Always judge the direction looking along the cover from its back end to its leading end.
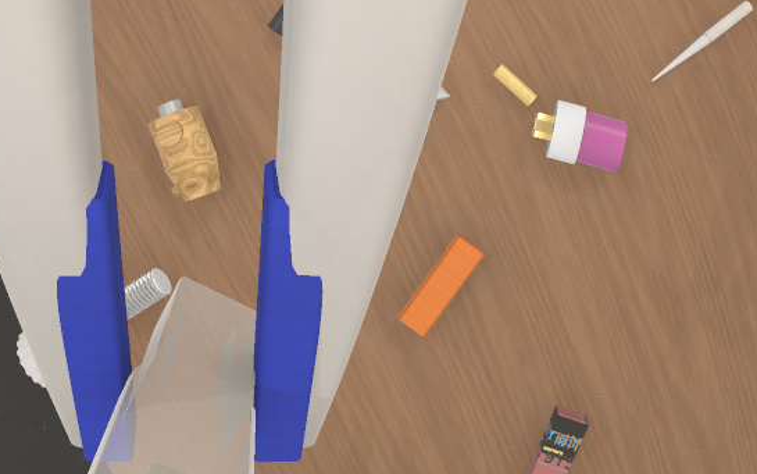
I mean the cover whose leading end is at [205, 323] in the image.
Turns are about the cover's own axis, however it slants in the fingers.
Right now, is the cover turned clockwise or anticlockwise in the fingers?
clockwise

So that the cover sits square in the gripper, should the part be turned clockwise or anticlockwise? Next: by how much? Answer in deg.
anticlockwise, 26 degrees

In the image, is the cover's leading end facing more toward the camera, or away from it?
away
